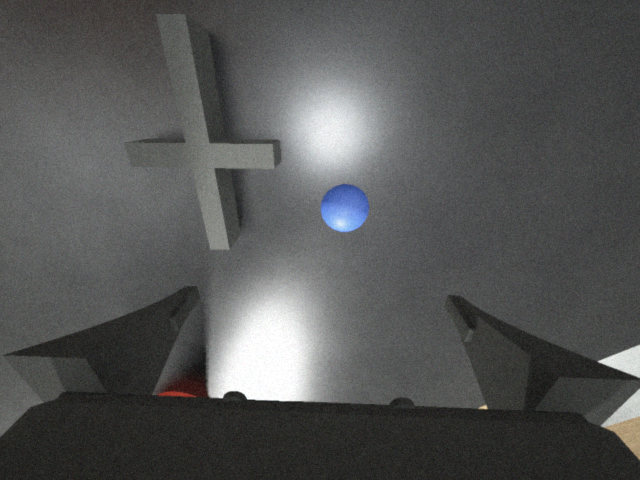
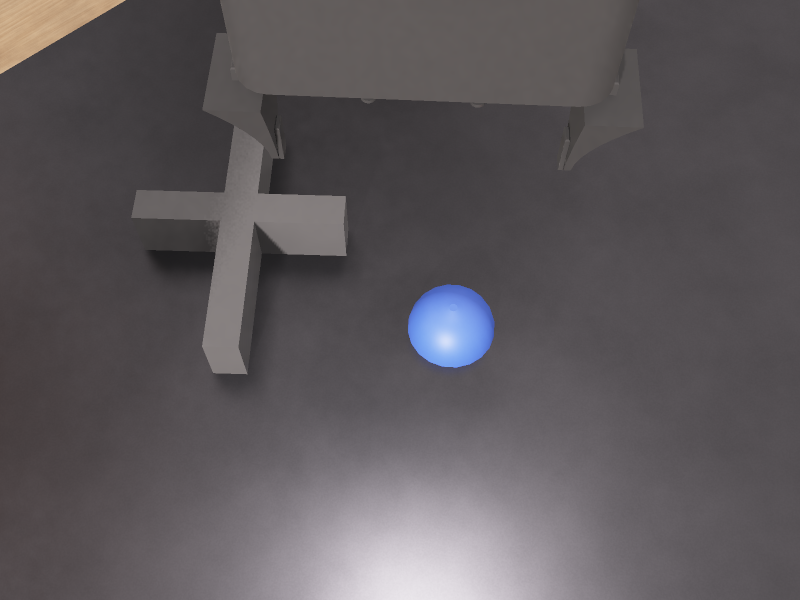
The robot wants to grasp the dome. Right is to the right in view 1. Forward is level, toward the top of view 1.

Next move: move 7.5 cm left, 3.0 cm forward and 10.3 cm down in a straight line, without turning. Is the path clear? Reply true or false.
false
